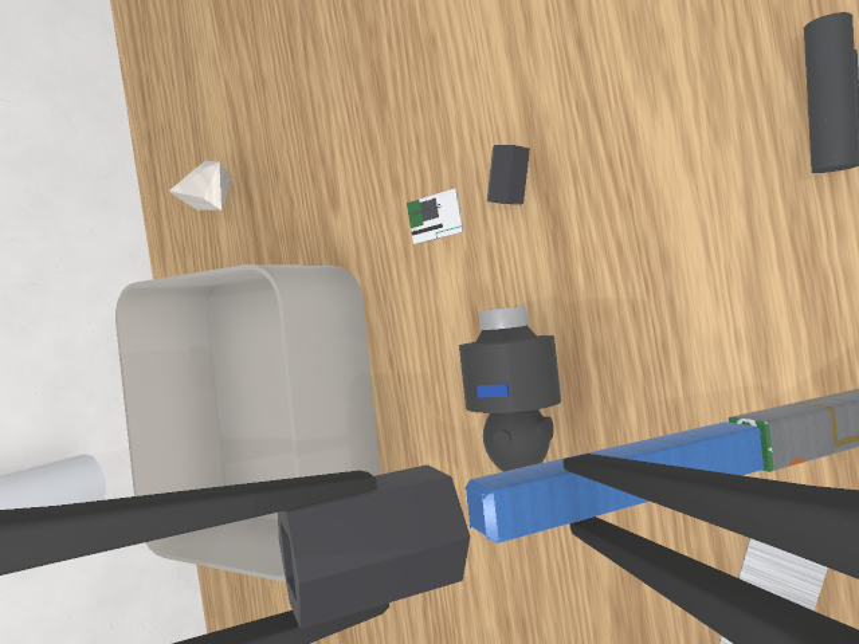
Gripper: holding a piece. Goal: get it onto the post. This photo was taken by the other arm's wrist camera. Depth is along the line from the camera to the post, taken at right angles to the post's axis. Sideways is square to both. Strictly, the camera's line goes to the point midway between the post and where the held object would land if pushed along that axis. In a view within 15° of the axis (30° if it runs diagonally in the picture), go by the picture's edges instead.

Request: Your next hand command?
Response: It's lined up and straight, so slide it straight on.
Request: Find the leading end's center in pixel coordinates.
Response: [445, 519]
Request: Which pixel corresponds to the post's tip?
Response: [475, 512]
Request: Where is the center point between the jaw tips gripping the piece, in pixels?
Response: [378, 538]
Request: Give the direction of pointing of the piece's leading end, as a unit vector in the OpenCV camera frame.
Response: [0.92, -0.11, 0.37]
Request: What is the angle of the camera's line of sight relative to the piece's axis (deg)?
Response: 69.8 degrees
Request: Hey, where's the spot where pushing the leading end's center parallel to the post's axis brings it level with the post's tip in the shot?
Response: [475, 512]
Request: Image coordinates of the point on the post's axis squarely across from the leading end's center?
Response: [445, 519]
